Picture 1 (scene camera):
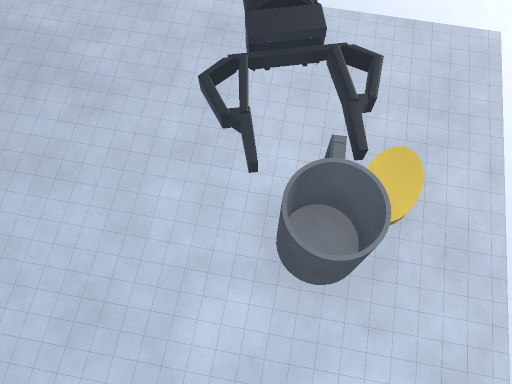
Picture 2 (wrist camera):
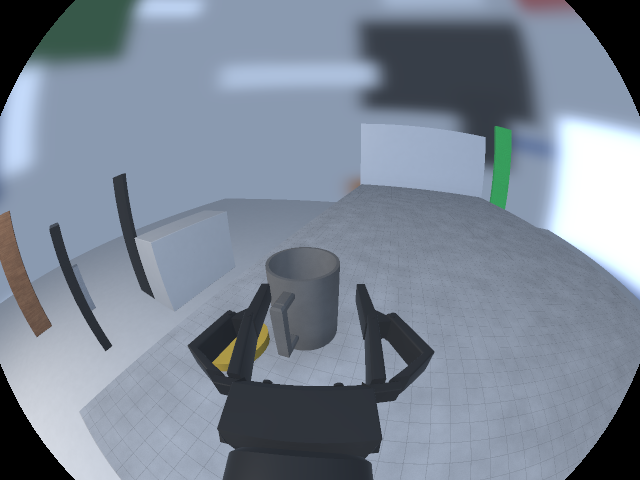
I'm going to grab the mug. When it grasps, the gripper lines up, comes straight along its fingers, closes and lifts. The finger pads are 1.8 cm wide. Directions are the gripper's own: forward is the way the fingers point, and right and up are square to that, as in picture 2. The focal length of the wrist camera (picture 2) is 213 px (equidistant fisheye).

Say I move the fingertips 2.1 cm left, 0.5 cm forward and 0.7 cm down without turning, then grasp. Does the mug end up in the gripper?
Yes
